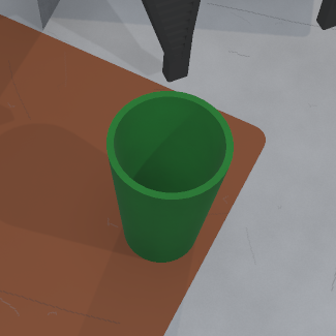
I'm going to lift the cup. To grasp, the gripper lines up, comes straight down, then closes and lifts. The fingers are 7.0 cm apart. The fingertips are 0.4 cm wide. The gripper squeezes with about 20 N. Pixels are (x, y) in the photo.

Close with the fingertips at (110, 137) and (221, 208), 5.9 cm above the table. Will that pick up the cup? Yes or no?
Yes
